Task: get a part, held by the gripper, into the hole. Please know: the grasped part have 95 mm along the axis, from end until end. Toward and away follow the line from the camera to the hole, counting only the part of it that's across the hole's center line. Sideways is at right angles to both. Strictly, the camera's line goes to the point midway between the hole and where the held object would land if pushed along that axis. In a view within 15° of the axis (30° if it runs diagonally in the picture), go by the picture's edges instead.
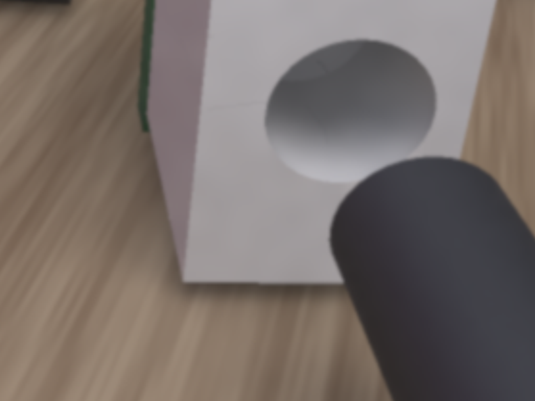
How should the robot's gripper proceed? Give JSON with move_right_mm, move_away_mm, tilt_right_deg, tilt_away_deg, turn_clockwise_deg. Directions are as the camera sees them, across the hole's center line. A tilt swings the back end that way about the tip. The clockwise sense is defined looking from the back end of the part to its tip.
{"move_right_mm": -0.9, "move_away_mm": -0.7, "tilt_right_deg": 0, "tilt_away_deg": 0, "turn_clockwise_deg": 0}

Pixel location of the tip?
(418, 229)

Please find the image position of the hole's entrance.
(350, 113)

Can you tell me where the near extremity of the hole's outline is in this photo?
(316, 50)

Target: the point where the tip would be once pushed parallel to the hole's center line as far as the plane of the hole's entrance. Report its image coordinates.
(356, 114)
